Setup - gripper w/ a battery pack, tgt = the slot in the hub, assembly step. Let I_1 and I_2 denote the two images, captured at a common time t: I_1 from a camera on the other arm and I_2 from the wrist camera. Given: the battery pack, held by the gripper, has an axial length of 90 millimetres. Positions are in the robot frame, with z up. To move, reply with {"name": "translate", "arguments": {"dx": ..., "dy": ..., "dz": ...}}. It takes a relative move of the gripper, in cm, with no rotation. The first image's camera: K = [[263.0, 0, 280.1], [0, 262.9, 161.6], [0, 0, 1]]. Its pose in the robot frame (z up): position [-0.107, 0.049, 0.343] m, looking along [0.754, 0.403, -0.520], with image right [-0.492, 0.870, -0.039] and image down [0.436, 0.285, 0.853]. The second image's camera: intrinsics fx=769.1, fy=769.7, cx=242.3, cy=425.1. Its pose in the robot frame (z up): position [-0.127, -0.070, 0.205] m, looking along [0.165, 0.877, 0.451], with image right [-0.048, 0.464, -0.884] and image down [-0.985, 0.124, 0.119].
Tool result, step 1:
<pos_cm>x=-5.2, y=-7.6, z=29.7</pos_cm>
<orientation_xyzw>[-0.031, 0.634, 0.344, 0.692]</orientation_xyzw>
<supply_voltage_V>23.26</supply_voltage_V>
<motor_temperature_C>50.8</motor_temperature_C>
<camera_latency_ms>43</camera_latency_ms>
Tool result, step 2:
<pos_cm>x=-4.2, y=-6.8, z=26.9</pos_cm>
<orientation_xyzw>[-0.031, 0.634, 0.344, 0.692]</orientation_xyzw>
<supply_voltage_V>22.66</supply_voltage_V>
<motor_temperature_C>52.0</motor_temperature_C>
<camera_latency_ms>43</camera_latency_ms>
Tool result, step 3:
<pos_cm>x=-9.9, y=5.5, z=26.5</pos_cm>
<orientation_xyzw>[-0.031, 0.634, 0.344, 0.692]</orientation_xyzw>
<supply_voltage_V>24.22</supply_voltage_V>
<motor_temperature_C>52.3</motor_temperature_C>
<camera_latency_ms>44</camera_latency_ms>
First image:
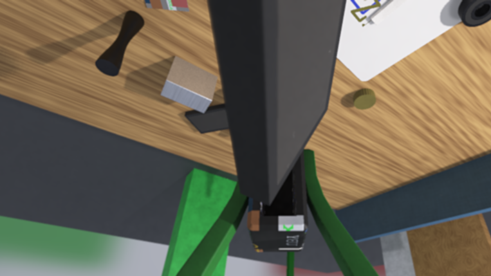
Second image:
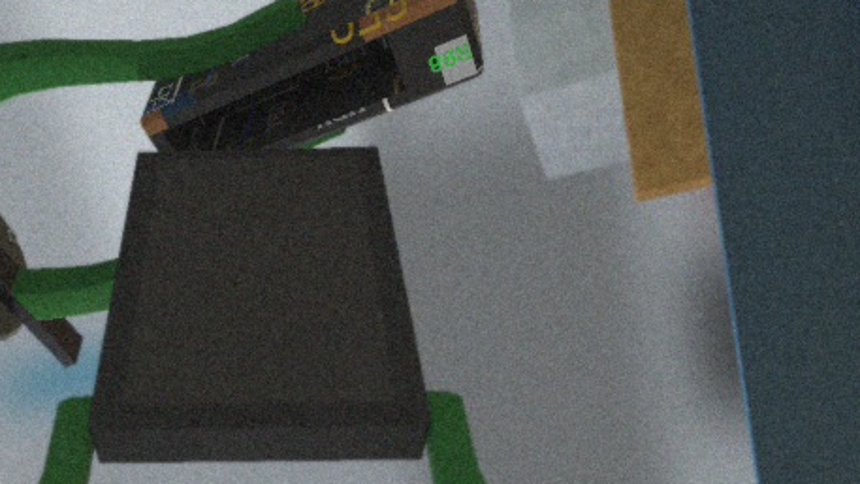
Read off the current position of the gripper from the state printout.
x=-9.9, y=5.5, z=26.5

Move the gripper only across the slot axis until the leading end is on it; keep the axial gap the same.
{"name": "translate", "arguments": {"dx": 0.3, "dy": -0.4, "dz": -0.7}}

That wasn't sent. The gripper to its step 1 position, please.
{"name": "translate", "arguments": {"dx": 4.7, "dy": -13.1, "dz": 3.2}}

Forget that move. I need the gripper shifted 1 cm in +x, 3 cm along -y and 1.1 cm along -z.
{"name": "translate", "arguments": {"dx": 1.0, "dy": -3.0, "dz": -1.1}}
